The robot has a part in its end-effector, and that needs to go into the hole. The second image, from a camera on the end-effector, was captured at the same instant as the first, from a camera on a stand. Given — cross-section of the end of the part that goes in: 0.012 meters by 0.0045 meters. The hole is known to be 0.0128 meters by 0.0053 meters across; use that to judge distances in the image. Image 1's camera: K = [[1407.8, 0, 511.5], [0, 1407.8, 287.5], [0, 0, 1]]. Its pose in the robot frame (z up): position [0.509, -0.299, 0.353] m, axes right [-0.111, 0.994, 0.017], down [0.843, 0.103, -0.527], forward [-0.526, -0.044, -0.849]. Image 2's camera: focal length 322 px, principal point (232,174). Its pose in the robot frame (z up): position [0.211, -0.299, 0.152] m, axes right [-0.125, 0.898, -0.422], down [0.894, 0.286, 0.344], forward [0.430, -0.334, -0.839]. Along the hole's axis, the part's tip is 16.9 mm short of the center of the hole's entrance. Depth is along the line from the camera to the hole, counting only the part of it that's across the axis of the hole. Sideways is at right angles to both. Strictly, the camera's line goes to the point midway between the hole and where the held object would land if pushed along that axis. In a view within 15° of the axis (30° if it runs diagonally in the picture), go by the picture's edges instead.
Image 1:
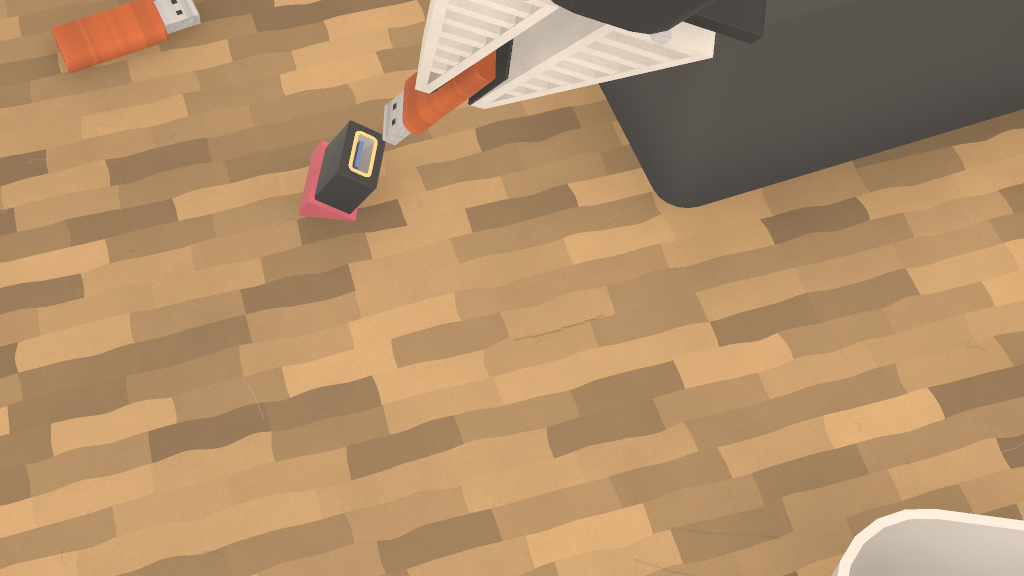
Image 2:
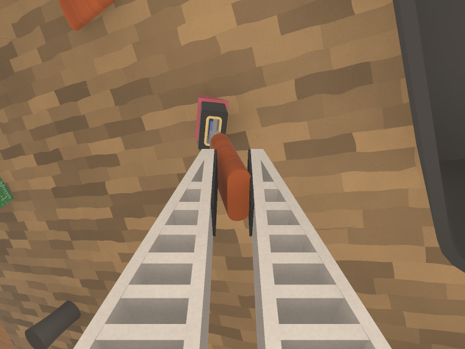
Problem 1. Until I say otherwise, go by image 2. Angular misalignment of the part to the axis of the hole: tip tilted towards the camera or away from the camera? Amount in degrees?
1° towards

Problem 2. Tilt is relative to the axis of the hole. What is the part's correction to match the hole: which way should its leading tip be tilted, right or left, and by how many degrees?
Right, 7 degrees

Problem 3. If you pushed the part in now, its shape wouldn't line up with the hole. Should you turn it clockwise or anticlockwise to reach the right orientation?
Turn it clockwise.

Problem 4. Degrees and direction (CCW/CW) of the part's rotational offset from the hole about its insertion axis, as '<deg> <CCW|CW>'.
7 CCW
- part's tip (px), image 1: (389,125)
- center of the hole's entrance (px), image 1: (363,153)
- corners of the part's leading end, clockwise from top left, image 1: (384,105), (397,111), (394,146), (381,140)
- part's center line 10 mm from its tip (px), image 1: (409,110)
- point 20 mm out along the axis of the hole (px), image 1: (394,120)
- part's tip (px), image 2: (214,143)
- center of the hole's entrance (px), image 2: (212,131)
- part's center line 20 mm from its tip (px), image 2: (223,162)
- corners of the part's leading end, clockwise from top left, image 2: (209,131), (219,130), (219,156), (209,156)
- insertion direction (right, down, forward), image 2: [-0.09, -0.44, 0.89]
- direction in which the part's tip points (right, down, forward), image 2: [-0.22, -0.44, 0.87]
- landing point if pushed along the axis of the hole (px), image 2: (213,131)
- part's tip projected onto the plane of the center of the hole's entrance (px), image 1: (363,153)

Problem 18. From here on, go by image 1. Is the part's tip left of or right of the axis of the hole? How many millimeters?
0.0 mm
